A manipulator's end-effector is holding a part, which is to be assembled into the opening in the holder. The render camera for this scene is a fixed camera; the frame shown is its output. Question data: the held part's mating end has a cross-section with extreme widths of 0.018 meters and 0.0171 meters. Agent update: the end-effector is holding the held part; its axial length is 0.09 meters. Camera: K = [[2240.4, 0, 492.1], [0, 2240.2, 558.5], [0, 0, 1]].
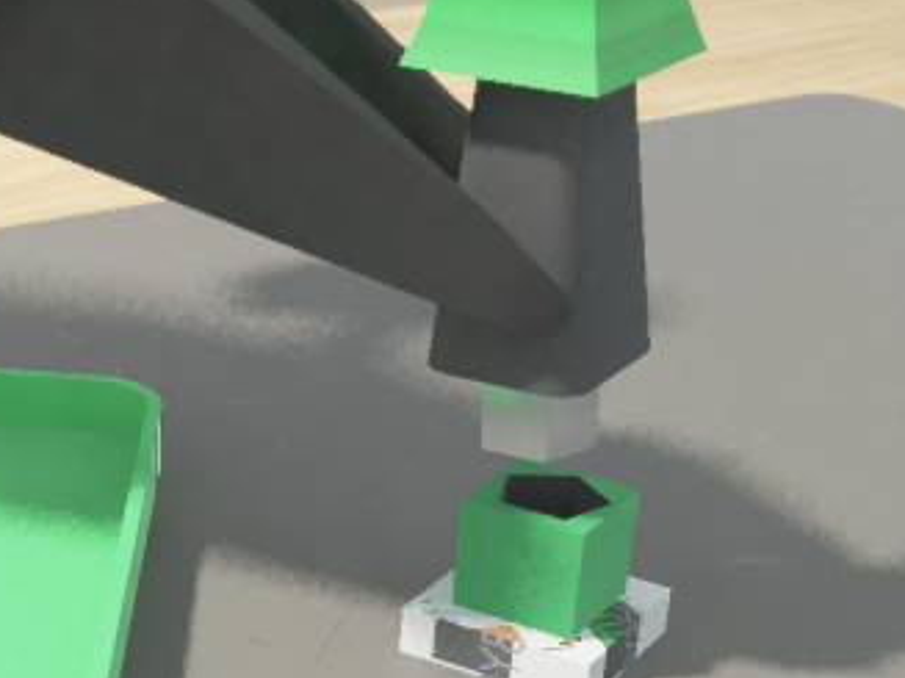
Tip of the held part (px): (535,441)
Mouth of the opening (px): (552,494)
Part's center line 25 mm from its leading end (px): (544,287)
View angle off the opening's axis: 67°
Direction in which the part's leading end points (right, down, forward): [-0.05, 0.91, 0.42]
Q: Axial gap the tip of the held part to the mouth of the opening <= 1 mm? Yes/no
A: No
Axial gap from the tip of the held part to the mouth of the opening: 8 mm
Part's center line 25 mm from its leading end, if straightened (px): (552,288)
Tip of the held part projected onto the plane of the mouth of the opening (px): (530,488)
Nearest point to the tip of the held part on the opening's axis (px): (557,447)
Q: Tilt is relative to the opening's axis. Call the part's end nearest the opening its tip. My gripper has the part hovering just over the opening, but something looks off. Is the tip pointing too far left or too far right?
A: Too far right.
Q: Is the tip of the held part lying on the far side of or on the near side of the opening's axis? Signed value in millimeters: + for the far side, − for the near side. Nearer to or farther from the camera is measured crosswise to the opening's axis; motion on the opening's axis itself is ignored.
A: +1
